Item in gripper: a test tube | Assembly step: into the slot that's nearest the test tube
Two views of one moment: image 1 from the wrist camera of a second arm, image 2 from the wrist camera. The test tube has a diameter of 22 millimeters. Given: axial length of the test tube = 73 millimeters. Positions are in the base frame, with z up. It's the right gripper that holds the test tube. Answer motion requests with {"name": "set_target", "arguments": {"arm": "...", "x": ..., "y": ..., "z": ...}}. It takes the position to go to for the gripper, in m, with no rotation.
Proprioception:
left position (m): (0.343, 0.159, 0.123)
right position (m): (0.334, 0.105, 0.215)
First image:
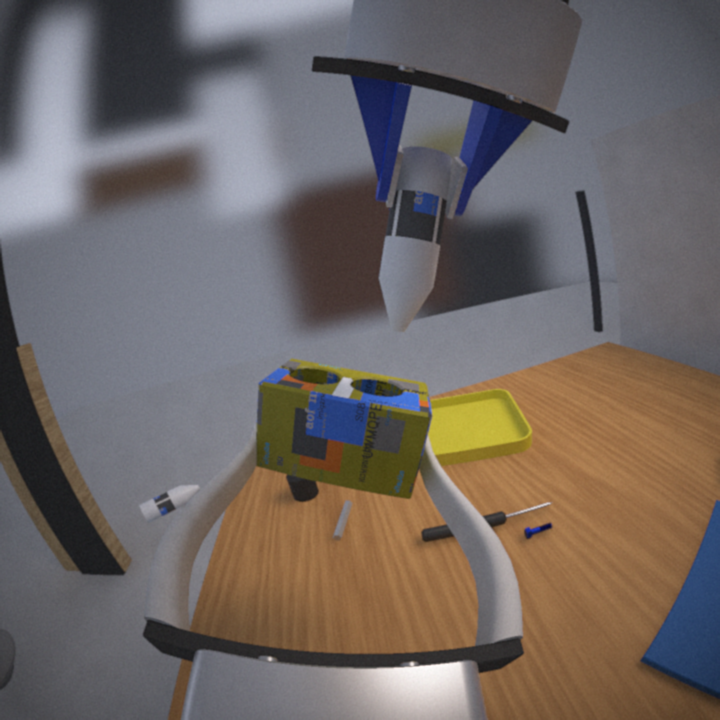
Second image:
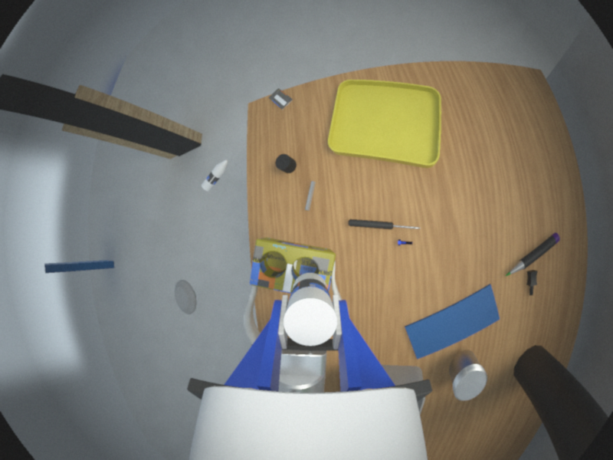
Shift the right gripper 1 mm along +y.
{"name": "set_target", "arguments": {"arm": "right", "x": 0.334, "y": 0.106, "z": 0.215}}
